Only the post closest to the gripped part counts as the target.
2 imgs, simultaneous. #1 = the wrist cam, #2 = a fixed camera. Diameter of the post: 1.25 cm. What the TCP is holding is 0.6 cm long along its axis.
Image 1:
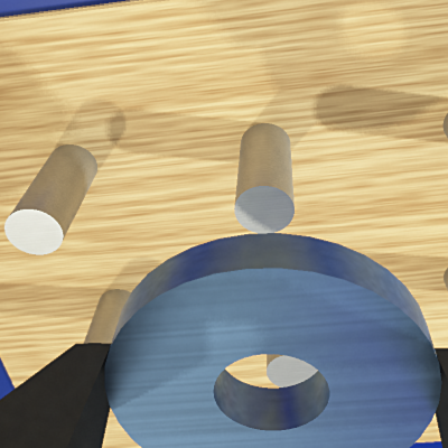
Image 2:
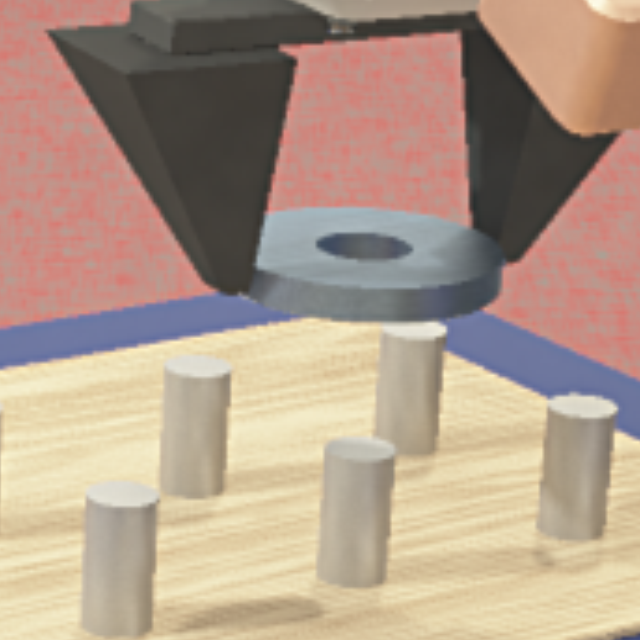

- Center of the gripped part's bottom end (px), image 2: (361, 281)
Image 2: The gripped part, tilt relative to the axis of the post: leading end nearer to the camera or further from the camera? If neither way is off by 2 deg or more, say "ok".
ok
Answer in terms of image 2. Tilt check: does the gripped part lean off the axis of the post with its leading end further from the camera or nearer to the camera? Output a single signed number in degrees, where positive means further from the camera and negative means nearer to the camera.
0
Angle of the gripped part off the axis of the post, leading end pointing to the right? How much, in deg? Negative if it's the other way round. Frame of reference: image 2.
0
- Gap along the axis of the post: 30 mm
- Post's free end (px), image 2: (360, 448)
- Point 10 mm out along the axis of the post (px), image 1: (263, 246)
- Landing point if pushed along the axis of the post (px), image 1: (271, 215)
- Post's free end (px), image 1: (264, 210)
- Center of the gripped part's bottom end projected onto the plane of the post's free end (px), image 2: (349, 446)
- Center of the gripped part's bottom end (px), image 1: (271, 352)
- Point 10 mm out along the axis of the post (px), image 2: (364, 394)
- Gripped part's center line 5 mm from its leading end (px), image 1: (271, 384)
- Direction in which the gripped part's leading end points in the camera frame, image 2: [-0.03, 0.92, 0.38]
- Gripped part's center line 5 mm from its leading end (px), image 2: (363, 253)
